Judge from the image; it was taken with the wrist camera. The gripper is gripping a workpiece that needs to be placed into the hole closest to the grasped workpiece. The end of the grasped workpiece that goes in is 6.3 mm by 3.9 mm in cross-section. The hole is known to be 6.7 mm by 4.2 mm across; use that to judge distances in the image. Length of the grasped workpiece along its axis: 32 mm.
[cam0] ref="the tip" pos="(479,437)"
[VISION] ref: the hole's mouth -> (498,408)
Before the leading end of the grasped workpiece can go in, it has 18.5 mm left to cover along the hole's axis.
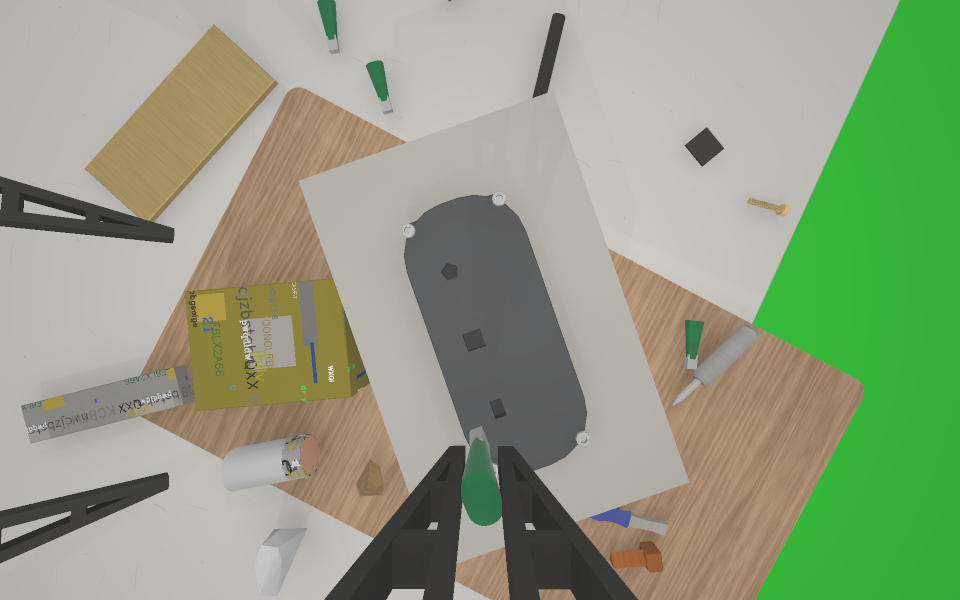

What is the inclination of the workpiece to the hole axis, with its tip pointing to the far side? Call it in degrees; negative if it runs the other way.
-1

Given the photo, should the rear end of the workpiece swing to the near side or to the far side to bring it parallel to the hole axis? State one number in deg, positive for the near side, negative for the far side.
+1
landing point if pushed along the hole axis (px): (479,416)
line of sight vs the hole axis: 18°

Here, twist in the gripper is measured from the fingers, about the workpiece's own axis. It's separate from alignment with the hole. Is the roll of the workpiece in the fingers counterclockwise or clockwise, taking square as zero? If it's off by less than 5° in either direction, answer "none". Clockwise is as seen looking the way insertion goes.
counterclockwise

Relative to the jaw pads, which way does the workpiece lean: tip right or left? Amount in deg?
left, 1°
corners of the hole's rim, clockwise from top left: (489,401), (500,397), (506,415), (495,419)
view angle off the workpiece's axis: 23°
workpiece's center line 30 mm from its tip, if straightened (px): (479,490)

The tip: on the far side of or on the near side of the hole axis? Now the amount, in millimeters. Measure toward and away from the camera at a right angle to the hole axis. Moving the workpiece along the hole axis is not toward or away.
far side, 3 mm

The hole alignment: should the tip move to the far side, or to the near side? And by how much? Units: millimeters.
near side, 3 mm
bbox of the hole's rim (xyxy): [489, 397, 506, 419]
